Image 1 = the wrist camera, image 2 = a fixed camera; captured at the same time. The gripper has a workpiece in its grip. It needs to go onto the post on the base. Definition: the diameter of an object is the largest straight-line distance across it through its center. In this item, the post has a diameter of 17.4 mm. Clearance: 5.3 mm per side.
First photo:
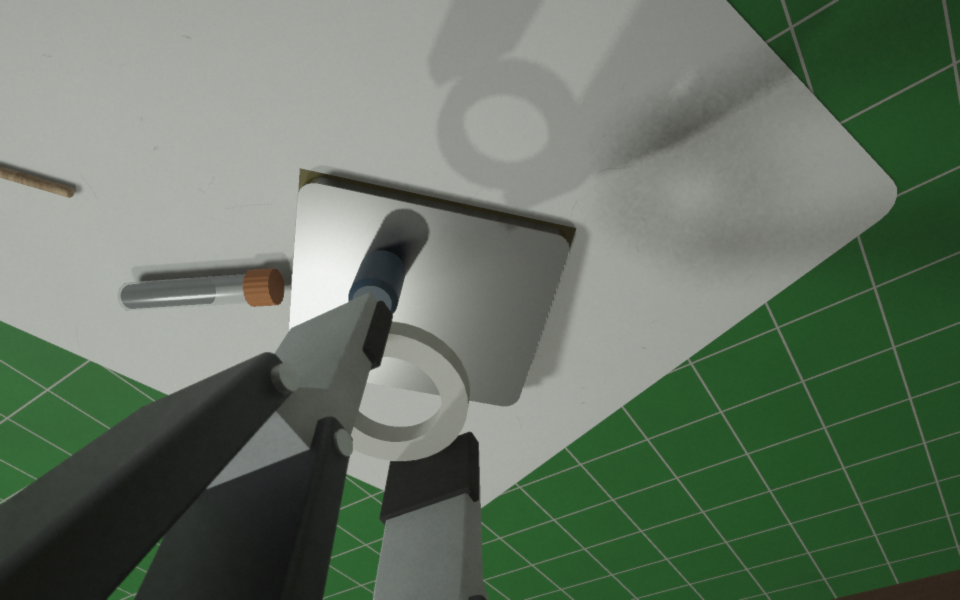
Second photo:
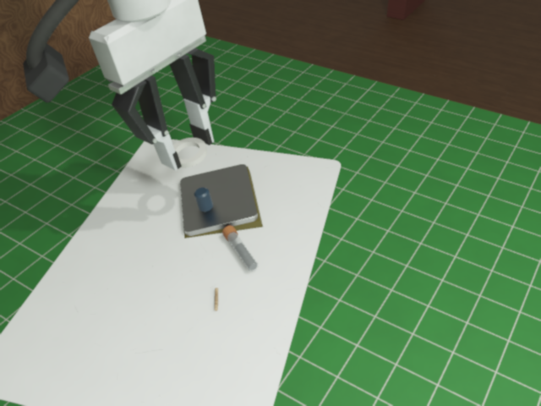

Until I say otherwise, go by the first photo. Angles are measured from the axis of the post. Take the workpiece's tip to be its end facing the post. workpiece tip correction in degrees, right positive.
-4.9
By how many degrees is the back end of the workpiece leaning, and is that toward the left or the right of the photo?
4.9°, toward the left.
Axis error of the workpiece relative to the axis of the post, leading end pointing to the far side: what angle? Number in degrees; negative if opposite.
1.3
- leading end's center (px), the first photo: [394, 386]
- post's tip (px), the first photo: [372, 302]
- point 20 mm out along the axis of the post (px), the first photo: [361, 335]
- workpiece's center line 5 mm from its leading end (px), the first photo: [390, 398]
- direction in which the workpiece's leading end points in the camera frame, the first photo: [0.08, -0.46, 0.88]
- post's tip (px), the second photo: [201, 191]
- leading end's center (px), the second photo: [188, 154]
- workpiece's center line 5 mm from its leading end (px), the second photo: [187, 151]
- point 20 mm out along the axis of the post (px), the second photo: [196, 177]
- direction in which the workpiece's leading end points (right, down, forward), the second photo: [0.17, 0.67, 0.73]
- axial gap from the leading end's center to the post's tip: 44 mm
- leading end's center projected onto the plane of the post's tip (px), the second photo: [198, 184]
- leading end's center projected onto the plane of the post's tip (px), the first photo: [411, 304]
